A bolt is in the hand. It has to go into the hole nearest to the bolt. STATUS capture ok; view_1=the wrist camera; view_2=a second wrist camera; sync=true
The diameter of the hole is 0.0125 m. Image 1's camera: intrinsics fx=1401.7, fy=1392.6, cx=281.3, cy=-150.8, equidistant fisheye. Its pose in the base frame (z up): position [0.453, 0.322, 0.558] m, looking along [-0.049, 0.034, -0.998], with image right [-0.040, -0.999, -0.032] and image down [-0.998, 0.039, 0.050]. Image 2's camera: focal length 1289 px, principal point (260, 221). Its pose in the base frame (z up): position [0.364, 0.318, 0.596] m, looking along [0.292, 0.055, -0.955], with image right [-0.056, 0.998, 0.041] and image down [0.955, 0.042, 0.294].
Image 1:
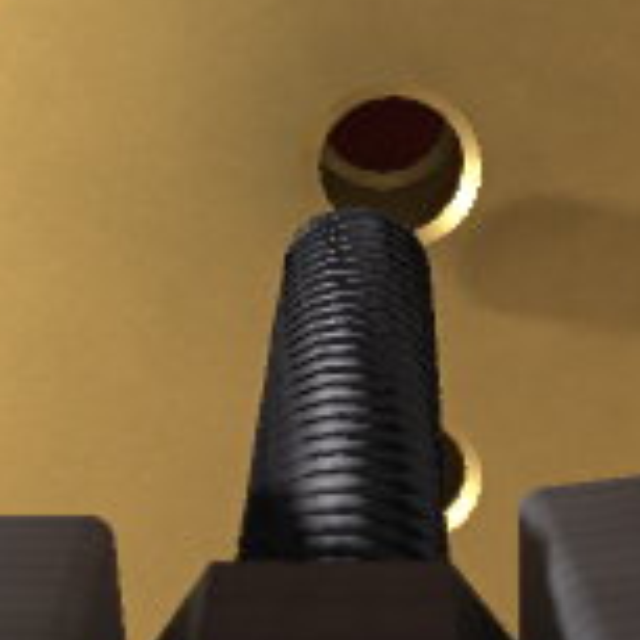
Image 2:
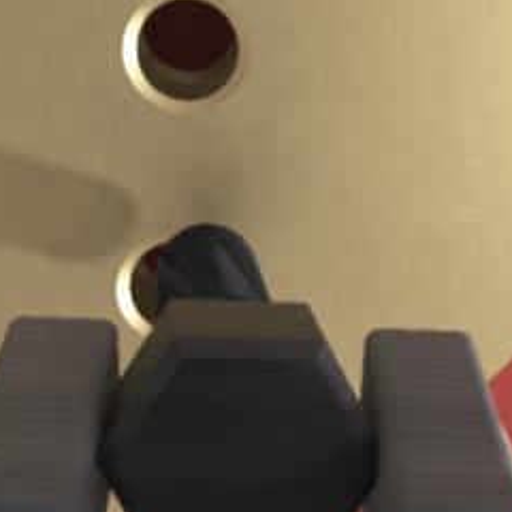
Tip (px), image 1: (356, 270)
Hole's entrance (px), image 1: (392, 169)
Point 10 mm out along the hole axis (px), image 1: (397, 203)
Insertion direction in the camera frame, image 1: [0.03, -0.05, 1.00]
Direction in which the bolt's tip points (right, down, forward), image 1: [0.07, -0.16, 0.99]
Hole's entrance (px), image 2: (177, 289)
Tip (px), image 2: (206, 270)
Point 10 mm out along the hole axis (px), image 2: (175, 318)
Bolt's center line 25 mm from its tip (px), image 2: (217, 328)
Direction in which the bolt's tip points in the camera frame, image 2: [-0.09, -0.19, 0.98]
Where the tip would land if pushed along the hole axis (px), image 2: (206, 246)
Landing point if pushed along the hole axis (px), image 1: (354, 235)

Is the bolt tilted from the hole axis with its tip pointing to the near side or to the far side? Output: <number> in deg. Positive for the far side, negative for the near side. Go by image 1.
-6

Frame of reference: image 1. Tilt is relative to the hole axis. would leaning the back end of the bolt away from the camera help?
no

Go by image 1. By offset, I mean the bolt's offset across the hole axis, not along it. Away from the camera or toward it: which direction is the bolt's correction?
Toward the camera.

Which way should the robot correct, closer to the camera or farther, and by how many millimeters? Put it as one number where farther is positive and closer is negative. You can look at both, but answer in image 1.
-6 mm

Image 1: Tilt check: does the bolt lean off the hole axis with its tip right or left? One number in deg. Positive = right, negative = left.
3

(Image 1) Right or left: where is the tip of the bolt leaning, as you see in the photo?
right

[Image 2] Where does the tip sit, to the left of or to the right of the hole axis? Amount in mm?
3 mm right
